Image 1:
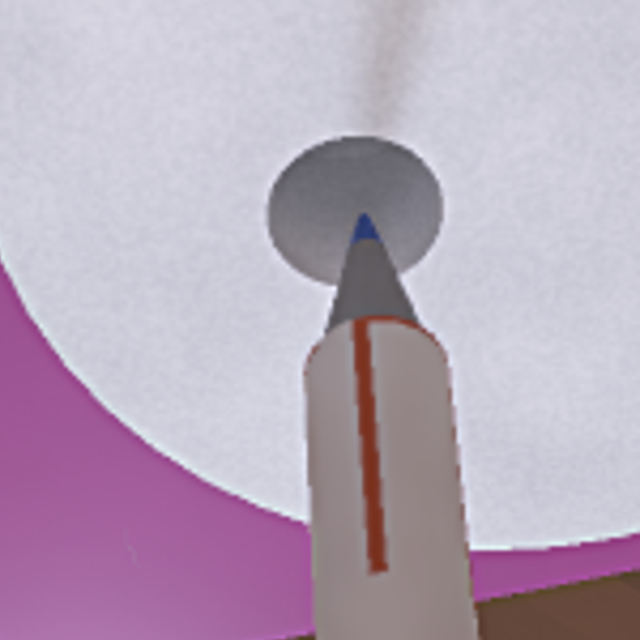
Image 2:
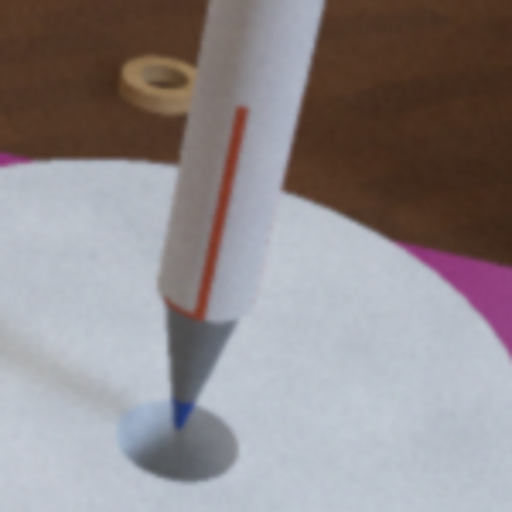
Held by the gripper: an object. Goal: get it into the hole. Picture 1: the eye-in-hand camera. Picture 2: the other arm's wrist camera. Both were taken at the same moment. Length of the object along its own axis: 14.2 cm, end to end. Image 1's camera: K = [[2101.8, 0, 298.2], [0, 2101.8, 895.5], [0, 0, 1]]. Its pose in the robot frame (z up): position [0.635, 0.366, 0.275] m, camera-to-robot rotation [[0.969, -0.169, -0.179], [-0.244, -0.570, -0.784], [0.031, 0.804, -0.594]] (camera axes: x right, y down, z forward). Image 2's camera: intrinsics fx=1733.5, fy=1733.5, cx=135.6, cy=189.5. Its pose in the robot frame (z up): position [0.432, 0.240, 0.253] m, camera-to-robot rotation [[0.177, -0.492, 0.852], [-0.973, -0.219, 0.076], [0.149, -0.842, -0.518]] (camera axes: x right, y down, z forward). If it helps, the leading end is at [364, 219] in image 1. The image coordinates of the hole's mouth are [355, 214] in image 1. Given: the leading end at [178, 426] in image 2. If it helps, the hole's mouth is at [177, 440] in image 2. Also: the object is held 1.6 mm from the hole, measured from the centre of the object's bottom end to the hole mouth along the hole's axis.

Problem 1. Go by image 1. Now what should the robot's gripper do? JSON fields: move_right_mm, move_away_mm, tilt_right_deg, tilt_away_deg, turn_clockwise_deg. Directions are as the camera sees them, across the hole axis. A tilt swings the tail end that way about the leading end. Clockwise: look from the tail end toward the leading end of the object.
{"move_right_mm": -0.8, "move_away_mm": 0.5, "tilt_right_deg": 0, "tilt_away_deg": 0, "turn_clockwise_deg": 0}
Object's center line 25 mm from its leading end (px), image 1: [377, 394]
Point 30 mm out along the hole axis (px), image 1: [371, 425]
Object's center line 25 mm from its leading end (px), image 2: [209, 275]
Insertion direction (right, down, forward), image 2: [-0.15, 0.84, 0.52]
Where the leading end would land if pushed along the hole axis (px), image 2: [176, 435]
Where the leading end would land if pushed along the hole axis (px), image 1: [363, 209]
